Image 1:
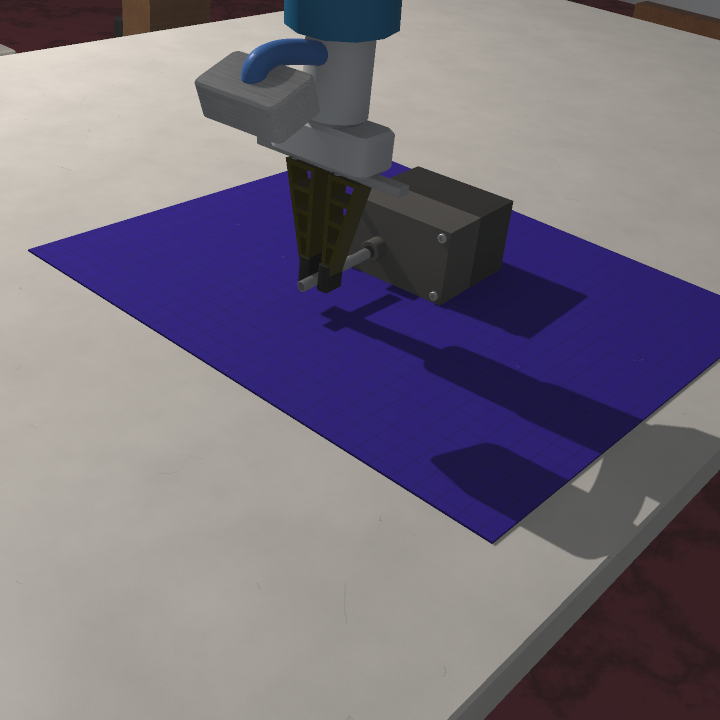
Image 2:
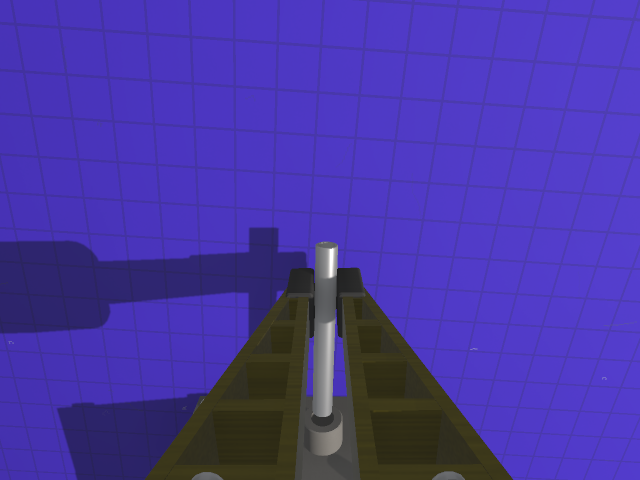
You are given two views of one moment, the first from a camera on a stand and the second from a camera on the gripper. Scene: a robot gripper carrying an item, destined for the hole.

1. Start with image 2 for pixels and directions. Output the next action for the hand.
Tilt the item's tail end 2° toward the viewer, pivoting on its tip. Then push it straight in.
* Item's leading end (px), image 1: [366, 253]
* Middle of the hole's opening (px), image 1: [369, 251]
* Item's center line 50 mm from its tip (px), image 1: [319, 277]
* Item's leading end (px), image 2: [322, 410]
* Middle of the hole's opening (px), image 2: [322, 417]
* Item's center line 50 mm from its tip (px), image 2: [325, 292]
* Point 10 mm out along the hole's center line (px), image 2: [322, 396]
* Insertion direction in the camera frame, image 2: [0.01, 0.94, 0.34]
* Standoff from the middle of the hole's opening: 3.7 mm
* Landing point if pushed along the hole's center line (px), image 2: [322, 417]
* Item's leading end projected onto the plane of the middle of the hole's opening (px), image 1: [369, 251]

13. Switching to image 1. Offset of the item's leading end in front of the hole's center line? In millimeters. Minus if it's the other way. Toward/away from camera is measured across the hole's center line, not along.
0.1
